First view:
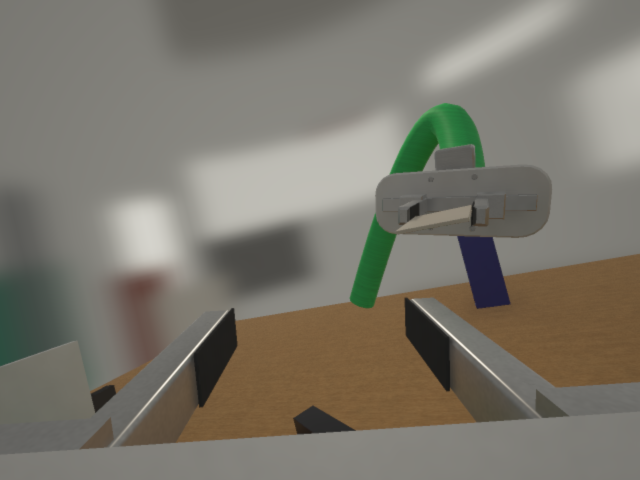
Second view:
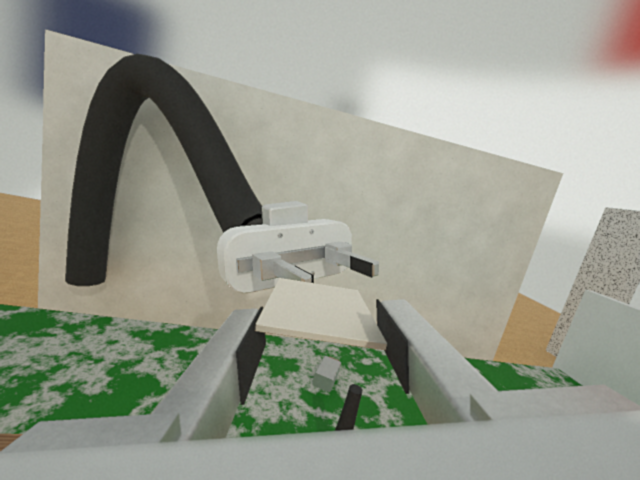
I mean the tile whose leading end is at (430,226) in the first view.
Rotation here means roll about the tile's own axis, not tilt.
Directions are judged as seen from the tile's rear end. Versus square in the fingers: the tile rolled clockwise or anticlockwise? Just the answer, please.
clockwise

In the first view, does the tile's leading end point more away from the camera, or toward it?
toward
